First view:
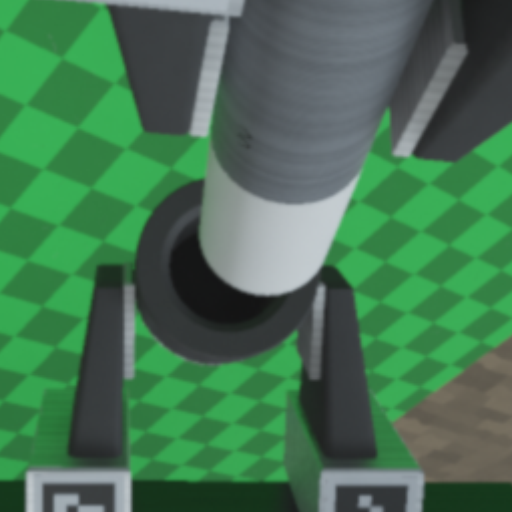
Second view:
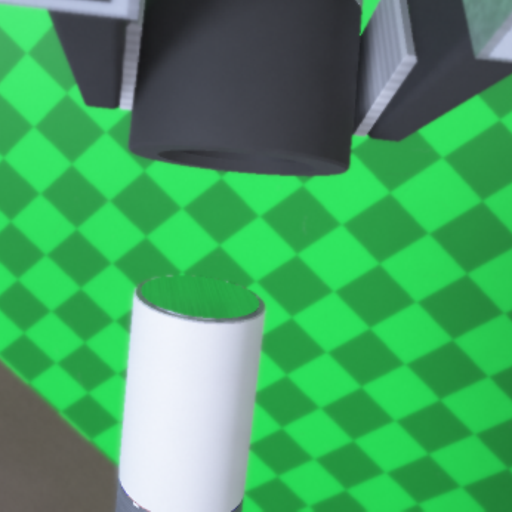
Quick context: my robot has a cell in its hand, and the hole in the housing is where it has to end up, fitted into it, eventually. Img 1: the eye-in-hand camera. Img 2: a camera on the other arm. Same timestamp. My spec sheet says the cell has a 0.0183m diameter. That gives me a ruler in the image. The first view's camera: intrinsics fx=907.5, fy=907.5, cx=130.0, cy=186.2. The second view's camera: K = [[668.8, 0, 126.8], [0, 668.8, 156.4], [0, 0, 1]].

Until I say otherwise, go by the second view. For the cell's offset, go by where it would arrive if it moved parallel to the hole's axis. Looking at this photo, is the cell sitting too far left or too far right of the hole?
It's sitting too far left.

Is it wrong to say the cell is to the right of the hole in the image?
Yes

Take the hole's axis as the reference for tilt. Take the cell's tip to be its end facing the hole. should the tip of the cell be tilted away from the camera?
yes

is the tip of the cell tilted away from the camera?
no

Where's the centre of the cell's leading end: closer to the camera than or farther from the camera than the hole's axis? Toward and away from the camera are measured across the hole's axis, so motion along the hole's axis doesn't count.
Farther
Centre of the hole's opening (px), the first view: (227, 264)
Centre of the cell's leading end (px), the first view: (263, 235)
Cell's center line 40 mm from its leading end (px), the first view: (304, 75)
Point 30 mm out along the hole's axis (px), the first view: (253, 231)
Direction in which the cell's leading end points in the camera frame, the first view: [0.02, 0.47, 0.88]
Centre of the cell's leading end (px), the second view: (199, 295)
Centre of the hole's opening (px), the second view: (235, 162)
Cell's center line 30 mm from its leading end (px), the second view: (180, 490)
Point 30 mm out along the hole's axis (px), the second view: (214, 381)
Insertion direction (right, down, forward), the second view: [0.11, -0.99, 0.10]
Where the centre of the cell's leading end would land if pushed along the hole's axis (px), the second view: (213, 160)
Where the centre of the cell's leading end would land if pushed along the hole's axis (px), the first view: (245, 256)

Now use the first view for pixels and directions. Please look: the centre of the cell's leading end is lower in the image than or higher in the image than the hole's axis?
Higher

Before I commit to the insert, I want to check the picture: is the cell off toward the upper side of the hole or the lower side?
It's off toward the upper side in the picture.

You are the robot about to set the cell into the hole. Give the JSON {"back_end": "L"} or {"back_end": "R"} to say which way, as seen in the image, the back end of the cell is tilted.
{"back_end": "L"}
